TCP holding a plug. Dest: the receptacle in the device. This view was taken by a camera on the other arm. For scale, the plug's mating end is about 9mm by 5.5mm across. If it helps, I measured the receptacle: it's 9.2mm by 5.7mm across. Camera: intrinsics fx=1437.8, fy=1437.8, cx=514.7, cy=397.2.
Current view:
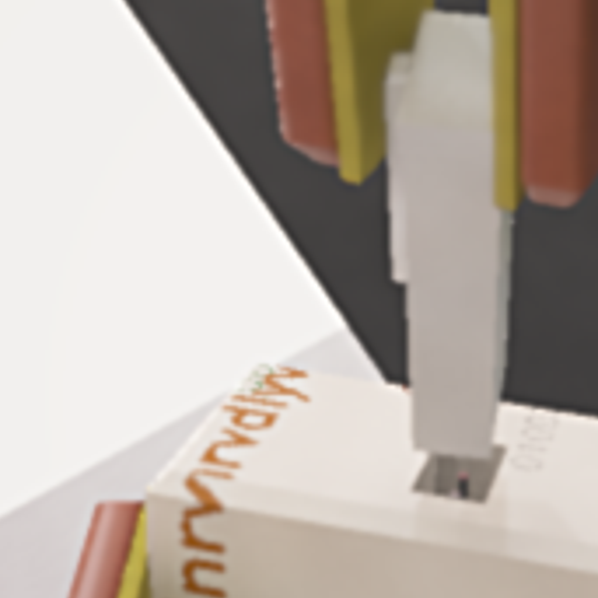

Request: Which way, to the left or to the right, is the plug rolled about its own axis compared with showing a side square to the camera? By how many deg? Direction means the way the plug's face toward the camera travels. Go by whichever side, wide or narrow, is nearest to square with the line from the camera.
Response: left, 7 degrees
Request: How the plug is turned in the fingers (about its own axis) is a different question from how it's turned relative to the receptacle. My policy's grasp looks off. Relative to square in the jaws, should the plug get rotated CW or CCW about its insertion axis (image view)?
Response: CW
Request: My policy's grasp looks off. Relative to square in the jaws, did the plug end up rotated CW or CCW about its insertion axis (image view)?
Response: CCW
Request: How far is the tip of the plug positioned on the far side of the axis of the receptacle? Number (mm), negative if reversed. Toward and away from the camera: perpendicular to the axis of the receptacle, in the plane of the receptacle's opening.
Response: -3
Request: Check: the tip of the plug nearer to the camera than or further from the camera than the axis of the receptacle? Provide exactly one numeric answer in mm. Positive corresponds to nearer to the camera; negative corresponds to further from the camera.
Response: 3
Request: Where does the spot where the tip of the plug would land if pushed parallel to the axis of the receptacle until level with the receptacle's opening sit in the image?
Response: [453, 487]
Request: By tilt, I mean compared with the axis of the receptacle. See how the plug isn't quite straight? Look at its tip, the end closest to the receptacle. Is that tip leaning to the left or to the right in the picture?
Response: Right
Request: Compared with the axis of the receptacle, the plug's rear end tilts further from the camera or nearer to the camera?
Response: nearer
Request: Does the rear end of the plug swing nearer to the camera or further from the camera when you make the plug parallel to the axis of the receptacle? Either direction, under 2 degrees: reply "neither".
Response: further
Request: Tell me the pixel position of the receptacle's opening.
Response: [461, 467]
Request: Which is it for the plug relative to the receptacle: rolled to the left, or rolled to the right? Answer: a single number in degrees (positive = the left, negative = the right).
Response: -6
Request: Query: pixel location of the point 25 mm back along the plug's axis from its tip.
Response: [462, 133]
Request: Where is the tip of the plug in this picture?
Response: [459, 408]
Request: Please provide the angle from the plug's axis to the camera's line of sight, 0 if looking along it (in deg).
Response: 40 degrees
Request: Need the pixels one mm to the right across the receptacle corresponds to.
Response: 13.2
